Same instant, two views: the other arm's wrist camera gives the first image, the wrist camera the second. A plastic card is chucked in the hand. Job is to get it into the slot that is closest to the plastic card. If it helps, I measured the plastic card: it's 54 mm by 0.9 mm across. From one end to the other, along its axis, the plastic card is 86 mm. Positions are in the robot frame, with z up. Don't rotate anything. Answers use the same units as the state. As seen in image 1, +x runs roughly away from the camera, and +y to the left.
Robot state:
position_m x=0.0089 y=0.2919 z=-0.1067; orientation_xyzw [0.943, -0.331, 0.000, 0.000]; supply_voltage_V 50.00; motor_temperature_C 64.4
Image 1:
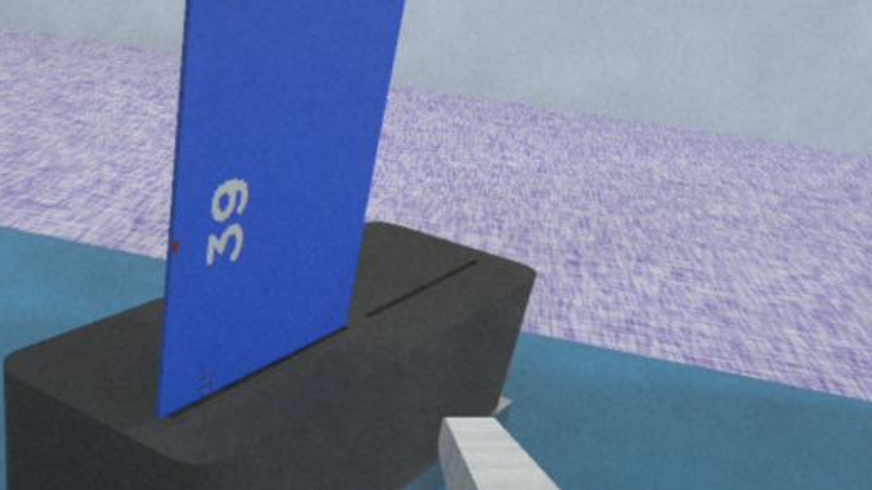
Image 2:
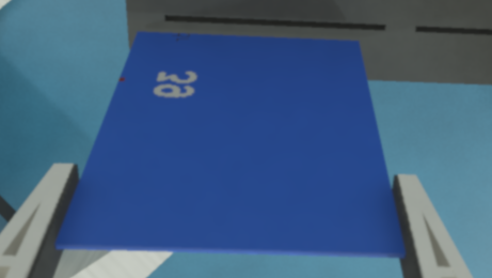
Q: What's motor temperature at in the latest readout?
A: 64.4 C

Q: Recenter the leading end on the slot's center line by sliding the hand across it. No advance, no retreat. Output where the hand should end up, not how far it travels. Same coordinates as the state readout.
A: x=0.0157 y=0.2899 z=-0.1067
